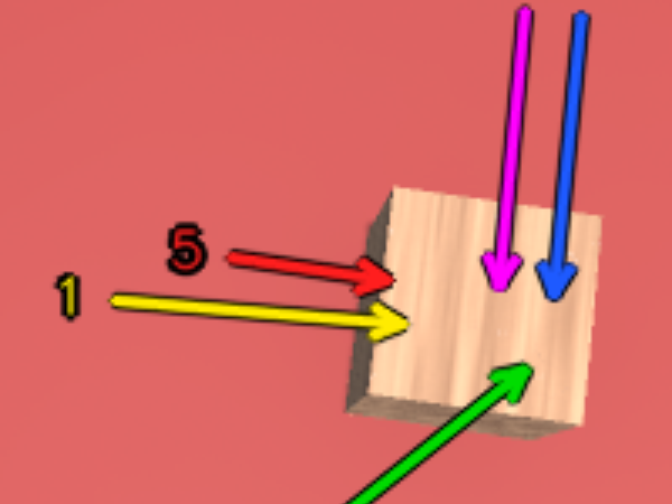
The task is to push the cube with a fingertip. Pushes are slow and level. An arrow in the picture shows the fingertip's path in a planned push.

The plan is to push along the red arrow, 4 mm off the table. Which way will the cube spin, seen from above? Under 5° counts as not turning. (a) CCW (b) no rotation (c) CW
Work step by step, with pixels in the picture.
The push goes from (232, 257) to (387, 280).
In the picture, it goes mostly right.
The center of mass is at (466, 320). Projected to the push's height, it's at (454, 330).
The push's line passes above the center of mass.
Pushing right, above the center of mass, turns it clockwise.
Answer: c
